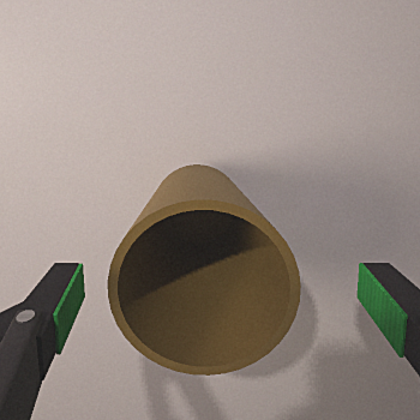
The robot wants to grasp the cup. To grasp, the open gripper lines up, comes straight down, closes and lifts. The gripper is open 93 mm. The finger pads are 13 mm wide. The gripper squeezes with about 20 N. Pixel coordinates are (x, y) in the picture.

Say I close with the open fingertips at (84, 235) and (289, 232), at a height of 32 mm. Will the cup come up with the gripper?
Yes
